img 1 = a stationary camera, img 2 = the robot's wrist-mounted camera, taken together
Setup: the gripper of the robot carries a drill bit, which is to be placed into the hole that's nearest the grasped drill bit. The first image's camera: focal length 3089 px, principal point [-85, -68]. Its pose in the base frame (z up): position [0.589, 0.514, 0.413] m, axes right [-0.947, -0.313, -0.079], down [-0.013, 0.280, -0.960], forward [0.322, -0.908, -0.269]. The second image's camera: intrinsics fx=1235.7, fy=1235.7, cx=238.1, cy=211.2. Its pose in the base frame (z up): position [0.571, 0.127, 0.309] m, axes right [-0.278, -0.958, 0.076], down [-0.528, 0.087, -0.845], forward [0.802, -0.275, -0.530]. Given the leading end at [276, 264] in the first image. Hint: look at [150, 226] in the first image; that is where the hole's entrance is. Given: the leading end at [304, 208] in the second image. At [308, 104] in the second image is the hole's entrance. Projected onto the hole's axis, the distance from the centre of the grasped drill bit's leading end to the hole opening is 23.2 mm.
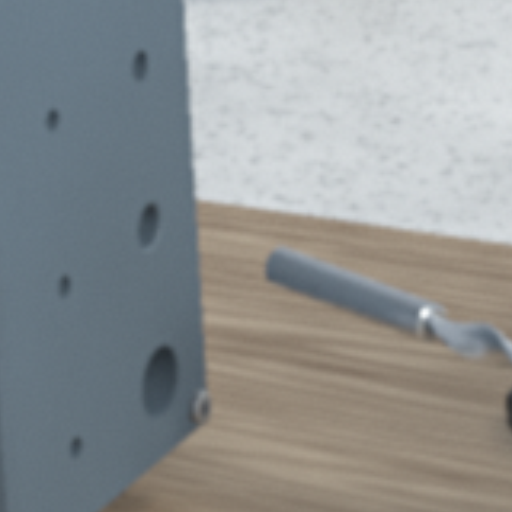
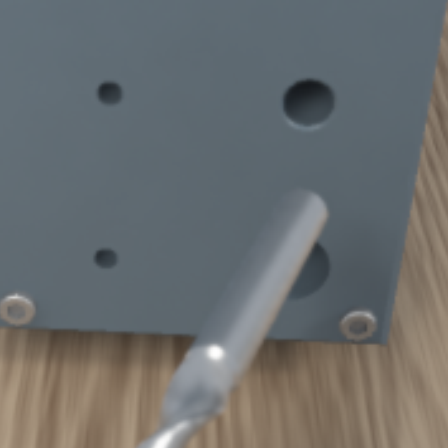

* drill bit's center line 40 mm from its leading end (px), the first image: [467, 337]
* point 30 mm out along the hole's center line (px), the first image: [321, 252]
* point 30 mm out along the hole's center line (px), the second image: [327, 224]
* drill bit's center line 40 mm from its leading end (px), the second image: [186, 415]
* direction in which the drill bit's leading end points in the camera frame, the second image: [0.32, -0.49, 0.81]
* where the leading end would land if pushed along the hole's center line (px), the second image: [292, 118]
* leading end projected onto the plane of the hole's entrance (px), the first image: [145, 243]
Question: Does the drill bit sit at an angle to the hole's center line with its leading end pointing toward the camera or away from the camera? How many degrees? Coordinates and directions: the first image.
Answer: away, 18.2 degrees
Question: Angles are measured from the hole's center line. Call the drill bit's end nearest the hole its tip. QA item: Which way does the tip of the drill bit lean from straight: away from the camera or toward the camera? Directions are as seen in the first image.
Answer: The tip leans 18.2° away from the camera.
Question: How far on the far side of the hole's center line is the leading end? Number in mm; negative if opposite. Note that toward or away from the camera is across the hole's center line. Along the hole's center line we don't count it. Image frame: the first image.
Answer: -0.9
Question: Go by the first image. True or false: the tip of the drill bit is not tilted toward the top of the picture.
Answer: False
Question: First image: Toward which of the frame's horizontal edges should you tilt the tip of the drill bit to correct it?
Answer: Toward the bottom edge
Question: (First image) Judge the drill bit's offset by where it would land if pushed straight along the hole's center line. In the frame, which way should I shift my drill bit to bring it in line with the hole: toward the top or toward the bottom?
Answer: top
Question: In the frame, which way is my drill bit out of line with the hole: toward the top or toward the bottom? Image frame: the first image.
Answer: bottom
